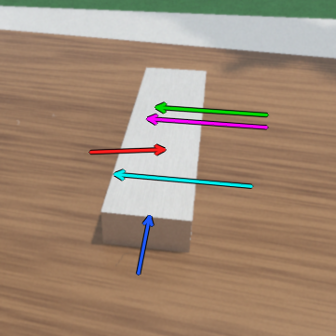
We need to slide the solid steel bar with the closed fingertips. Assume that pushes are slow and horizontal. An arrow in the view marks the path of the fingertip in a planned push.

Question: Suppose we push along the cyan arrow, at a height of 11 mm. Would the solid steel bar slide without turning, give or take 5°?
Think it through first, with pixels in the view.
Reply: The push goes from (251, 186) to (115, 174).
In the view, it goes mostly left.
The center of mass is at (163, 142).
The push's line passes below the center of mass.
Pushing left, below the center of mass, turns it clockwise.
Answer: No
